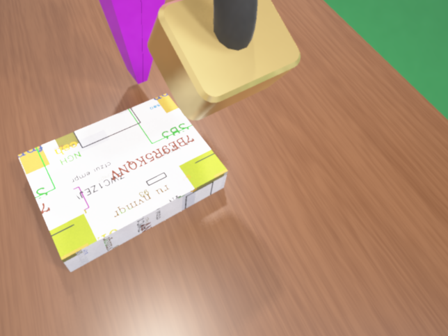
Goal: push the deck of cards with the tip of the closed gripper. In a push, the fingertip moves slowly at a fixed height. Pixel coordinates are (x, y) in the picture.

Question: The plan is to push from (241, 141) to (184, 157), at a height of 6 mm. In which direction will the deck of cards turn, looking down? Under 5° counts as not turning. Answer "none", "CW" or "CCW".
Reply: none
